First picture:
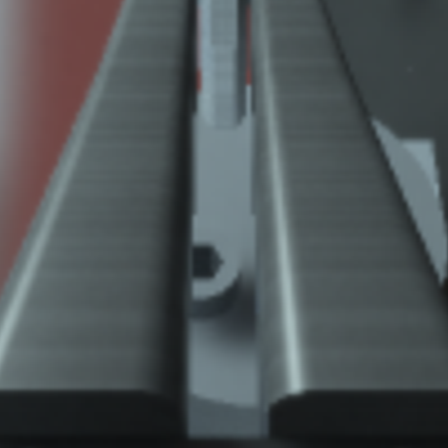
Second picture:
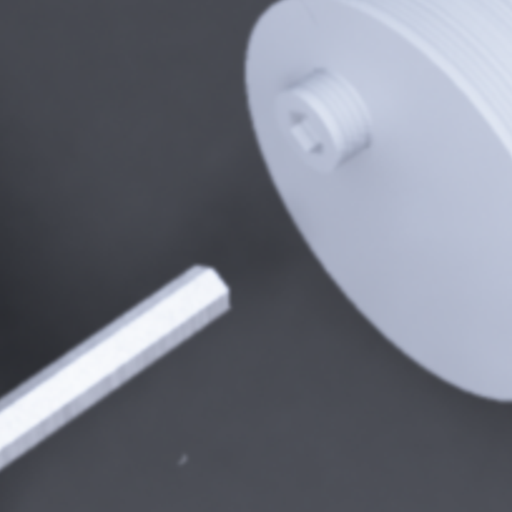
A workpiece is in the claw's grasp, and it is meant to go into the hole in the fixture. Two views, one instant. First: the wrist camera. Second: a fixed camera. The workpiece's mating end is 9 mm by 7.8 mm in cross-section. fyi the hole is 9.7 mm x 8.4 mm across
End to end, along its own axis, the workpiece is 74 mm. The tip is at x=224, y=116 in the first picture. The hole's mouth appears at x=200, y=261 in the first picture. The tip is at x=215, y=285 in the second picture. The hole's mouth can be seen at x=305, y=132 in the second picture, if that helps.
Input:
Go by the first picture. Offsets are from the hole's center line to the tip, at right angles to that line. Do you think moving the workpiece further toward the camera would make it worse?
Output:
No
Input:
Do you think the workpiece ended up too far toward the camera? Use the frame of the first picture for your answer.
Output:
No
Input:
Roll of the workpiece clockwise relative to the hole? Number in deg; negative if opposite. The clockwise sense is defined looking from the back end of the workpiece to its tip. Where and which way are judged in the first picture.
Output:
-1.7
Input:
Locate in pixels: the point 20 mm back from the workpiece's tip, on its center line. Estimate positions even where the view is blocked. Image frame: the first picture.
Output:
x=223, y=46
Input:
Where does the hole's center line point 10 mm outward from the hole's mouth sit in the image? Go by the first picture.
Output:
x=200, y=234
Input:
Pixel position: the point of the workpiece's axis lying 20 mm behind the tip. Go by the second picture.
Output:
x=122, y=349
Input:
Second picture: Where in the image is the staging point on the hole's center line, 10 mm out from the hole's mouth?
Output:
x=262, y=161
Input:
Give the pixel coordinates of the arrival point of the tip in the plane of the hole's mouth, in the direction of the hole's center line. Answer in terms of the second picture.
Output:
x=355, y=188
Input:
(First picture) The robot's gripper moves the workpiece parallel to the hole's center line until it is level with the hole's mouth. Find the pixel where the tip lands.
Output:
x=224, y=211
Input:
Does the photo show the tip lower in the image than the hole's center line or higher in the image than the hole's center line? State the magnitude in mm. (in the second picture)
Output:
13 mm lower
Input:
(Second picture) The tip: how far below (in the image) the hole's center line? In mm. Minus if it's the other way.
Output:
+13
